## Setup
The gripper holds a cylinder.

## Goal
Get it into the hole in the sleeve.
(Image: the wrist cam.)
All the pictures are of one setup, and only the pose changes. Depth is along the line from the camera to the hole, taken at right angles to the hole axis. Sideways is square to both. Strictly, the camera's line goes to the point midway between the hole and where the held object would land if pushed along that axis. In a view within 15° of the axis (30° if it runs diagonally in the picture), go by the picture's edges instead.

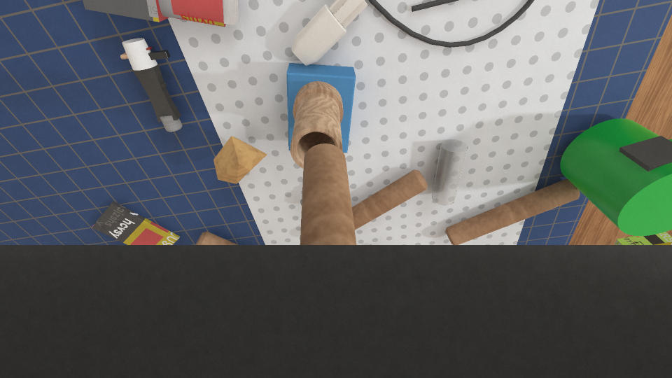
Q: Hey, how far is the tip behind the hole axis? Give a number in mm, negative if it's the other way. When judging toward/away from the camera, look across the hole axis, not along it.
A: -3.3
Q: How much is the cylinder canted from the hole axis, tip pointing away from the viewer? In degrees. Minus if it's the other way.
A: -3
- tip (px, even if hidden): (324, 158)

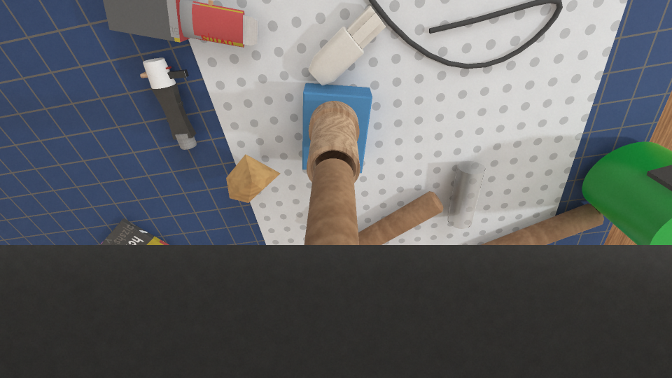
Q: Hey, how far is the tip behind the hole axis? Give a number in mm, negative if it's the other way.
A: 0.3
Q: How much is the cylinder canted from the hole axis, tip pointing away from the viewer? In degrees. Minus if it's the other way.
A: 0
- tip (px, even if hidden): (333, 173)

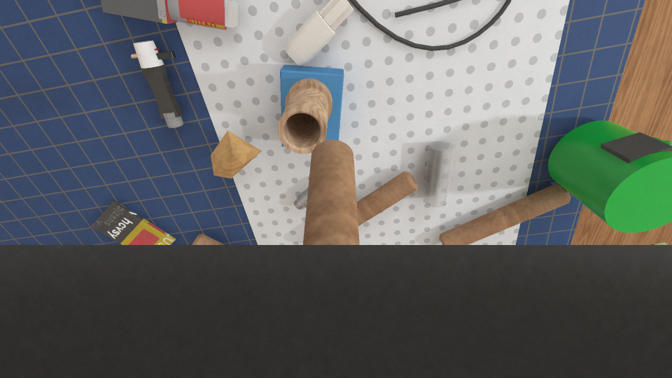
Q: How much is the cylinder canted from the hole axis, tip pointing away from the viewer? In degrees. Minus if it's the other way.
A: -12
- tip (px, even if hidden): (332, 154)

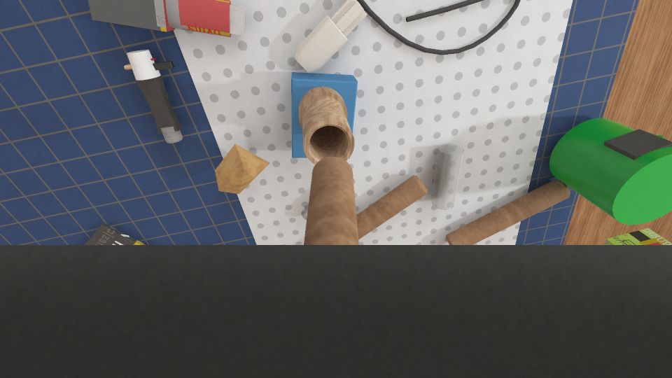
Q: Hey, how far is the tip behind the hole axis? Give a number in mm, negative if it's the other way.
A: 6.0
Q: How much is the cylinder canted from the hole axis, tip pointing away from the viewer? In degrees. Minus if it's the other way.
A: -2
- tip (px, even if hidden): (332, 171)

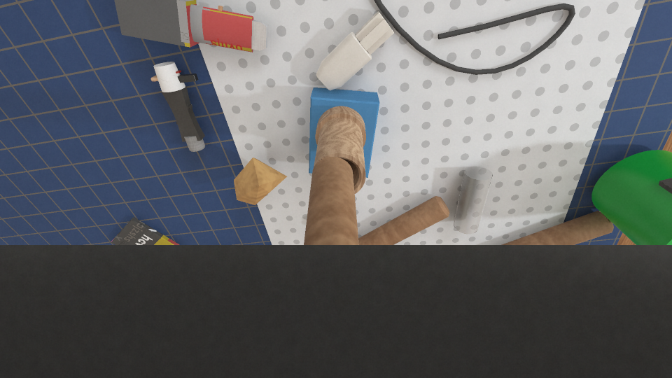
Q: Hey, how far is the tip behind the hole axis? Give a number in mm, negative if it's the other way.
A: -3.3
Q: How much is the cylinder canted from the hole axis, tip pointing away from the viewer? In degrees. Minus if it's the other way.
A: 0
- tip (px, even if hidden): (332, 171)

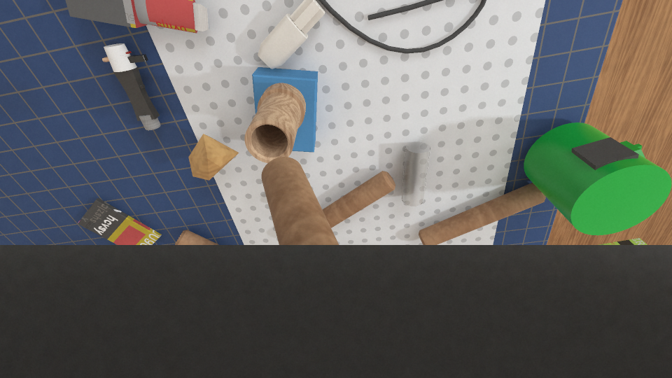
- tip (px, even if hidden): (281, 172)

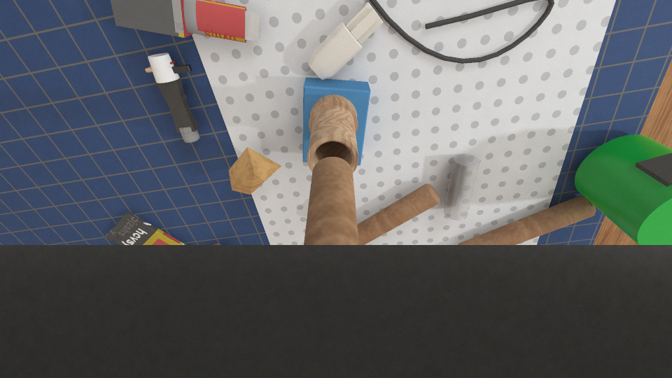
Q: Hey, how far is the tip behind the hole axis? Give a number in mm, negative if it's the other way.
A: 0.0
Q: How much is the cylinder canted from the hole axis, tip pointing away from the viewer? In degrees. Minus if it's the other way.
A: 0
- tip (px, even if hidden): (332, 171)

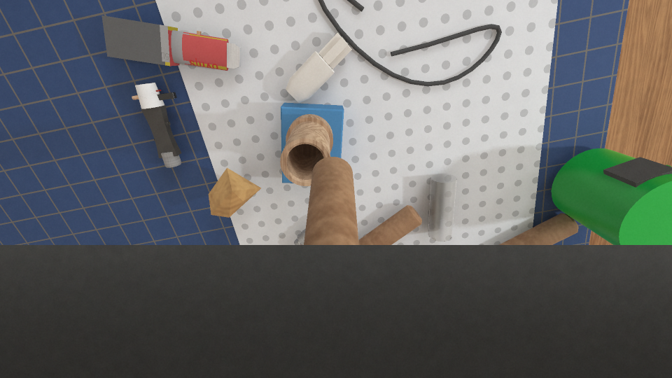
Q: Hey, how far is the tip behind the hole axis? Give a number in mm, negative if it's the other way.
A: -1.3
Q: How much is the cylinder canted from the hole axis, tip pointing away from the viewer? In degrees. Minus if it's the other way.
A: -11
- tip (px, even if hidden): (332, 171)
